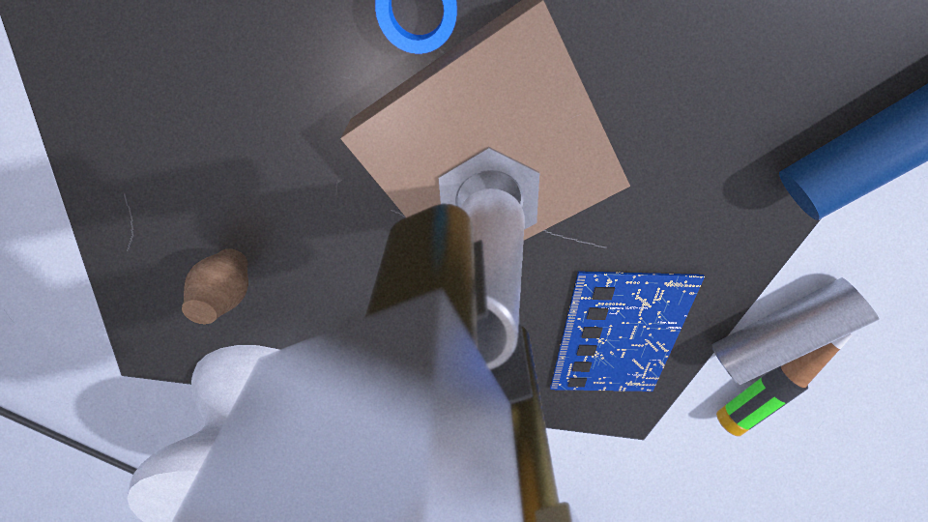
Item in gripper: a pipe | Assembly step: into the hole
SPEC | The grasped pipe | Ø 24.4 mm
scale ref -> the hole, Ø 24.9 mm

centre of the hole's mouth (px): (489, 201)
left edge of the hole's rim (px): (457, 205)
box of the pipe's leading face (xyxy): [458, 188, 524, 249]
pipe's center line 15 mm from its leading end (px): (487, 237)
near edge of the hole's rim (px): (486, 172)
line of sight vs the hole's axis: 30°
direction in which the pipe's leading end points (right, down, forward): [0.14, -0.48, 0.87]
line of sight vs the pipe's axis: 24°
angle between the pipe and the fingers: 9°
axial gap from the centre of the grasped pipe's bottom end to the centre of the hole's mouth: 12 mm
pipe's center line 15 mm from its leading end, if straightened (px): (493, 243)
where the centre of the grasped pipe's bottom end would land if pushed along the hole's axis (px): (489, 203)

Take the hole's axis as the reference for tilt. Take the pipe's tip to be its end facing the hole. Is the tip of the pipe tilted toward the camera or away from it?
away

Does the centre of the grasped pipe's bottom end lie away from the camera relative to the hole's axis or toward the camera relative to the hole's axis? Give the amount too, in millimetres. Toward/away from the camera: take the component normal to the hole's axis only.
away, 1 mm
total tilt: 12°
